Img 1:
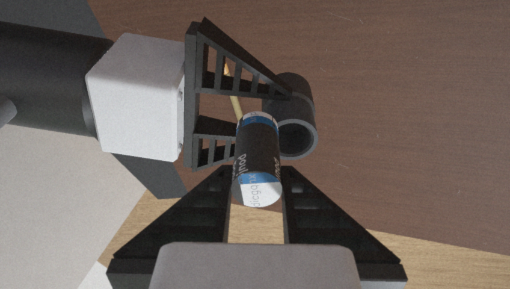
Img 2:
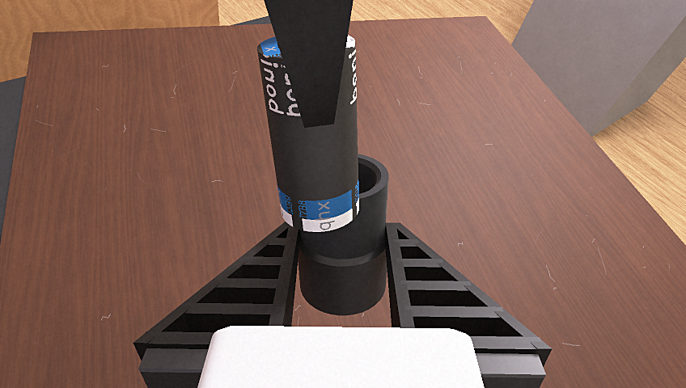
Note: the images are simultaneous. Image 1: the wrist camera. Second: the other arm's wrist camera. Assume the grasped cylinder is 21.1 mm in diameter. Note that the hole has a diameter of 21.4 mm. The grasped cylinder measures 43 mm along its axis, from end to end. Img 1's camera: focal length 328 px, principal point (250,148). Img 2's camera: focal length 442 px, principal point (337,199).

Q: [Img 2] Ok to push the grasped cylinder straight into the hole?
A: No. Tilt the grasped cylinder's rear end 2° right, pivoting on its leading end. Move the grasped cylinder 6.5 mm right and 19.0 mm away from the camera. Then guide it straight in.
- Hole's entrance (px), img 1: (291,140)
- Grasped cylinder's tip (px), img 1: (257,128)
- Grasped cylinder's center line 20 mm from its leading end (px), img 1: (257,153)
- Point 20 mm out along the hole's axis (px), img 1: (294,167)
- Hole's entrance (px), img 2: (342,174)
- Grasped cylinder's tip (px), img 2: (320,207)
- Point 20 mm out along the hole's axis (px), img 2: (342,113)
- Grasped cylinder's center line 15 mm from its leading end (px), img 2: (316,158)
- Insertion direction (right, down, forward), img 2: [0.01, 0.83, 0.56]
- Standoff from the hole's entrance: 1.2 mm
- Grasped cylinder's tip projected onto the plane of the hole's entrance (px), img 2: (320,211)
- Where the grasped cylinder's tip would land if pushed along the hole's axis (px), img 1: (257,127)

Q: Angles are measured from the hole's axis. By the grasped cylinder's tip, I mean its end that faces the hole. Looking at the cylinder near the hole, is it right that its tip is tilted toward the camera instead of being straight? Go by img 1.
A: No

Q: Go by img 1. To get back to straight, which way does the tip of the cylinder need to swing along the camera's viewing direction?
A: Toward the camera
